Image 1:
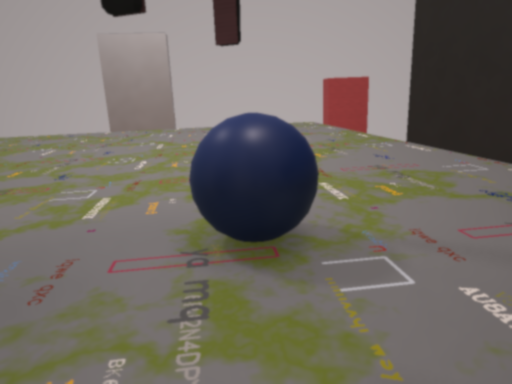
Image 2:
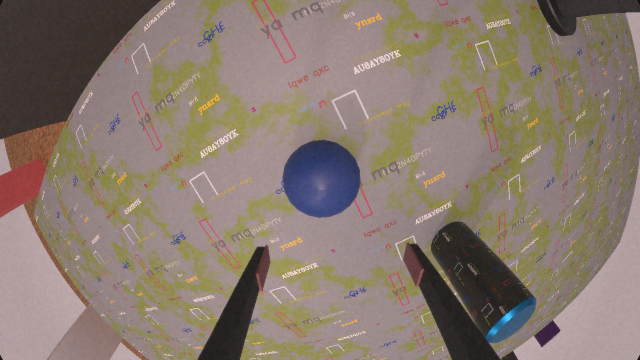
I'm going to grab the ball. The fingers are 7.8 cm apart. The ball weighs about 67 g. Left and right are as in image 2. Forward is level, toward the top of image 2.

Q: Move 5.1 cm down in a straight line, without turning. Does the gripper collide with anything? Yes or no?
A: No
